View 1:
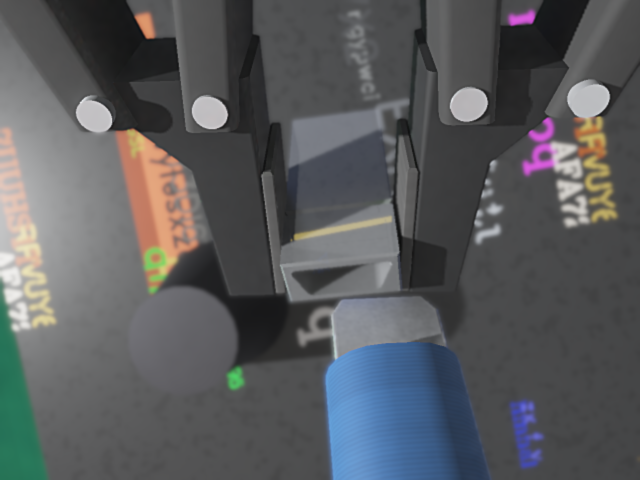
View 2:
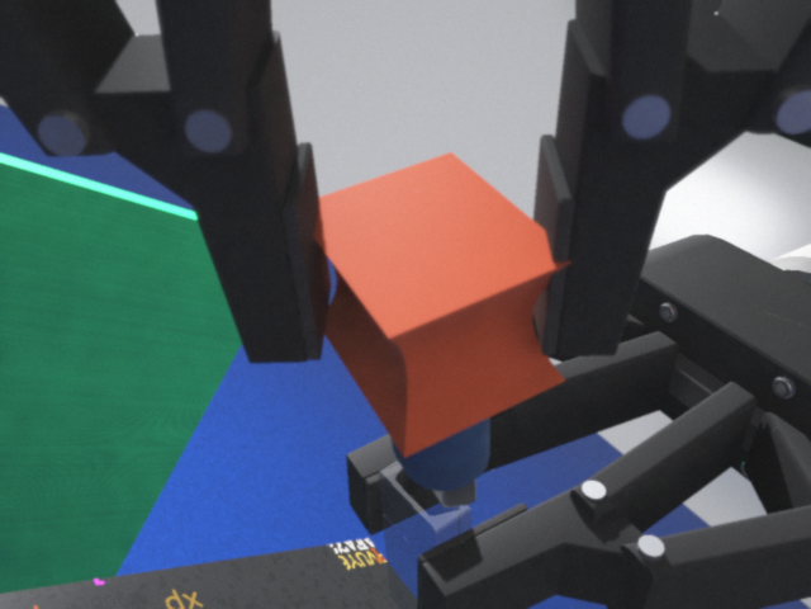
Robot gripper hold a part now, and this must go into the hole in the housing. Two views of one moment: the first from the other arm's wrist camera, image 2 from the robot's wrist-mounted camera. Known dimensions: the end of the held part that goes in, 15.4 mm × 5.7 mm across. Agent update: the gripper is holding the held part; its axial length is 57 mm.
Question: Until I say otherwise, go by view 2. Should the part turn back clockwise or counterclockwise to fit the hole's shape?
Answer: counterclockwise

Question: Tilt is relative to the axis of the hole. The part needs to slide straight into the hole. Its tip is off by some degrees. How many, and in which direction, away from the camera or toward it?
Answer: 5.6 degrees, away from the camera.

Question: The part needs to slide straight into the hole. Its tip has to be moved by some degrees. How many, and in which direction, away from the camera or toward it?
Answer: 5.6 degrees, toward the camera.

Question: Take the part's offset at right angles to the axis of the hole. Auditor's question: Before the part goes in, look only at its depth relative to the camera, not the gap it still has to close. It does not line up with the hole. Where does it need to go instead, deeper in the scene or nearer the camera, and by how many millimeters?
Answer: Deeper in the scene, 4 mm

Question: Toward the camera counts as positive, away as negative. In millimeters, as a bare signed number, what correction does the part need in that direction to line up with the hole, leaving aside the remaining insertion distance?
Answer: -4

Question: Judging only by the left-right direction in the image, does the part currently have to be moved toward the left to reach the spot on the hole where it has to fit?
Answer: Yes

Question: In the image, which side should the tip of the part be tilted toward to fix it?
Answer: Left

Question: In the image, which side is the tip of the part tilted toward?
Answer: Right
